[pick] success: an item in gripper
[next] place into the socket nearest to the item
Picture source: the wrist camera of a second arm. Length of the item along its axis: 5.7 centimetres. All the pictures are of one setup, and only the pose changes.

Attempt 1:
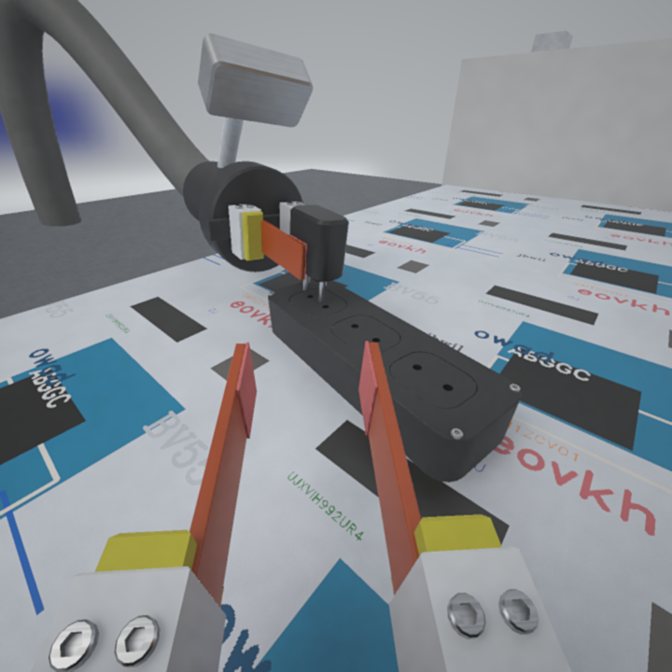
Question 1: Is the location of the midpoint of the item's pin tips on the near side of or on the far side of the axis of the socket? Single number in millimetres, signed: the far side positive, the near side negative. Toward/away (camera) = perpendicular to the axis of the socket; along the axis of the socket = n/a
4.7
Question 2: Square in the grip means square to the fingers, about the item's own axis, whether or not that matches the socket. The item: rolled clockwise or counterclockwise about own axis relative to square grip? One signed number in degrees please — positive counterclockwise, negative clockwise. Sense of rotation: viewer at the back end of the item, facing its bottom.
0
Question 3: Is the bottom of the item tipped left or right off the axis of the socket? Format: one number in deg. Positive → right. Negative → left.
-6
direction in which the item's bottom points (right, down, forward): [-0.10, 0.83, 0.56]

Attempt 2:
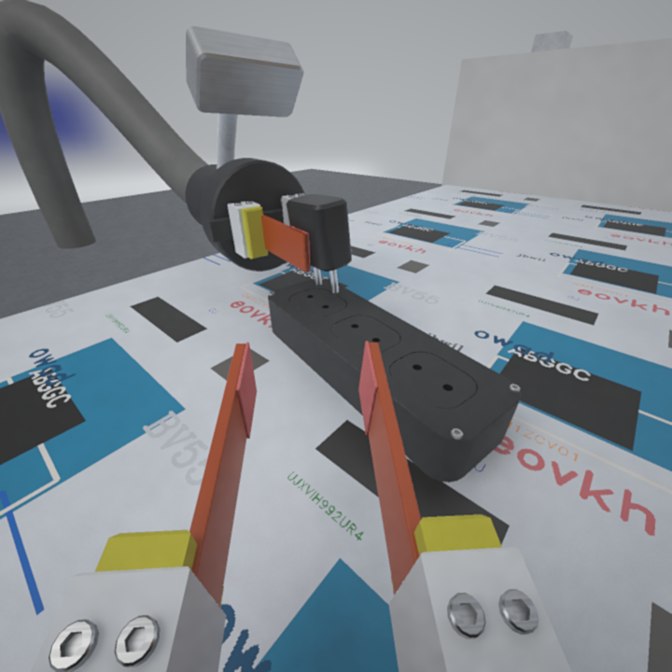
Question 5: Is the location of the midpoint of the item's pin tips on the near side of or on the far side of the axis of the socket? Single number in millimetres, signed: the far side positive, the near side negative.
-2.0
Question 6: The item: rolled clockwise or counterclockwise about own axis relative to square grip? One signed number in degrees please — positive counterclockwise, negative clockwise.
0
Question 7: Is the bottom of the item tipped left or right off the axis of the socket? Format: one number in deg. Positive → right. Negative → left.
6
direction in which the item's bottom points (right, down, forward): [0.11, 0.83, 0.54]
